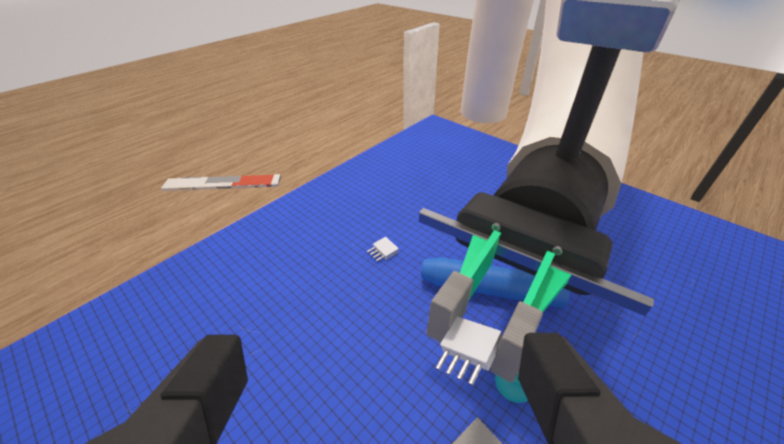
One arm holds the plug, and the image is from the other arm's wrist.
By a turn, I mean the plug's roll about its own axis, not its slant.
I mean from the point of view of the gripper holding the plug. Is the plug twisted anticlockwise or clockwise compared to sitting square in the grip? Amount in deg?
17.9° clockwise
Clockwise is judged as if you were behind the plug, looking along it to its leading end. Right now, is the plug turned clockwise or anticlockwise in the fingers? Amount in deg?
17.9° clockwise
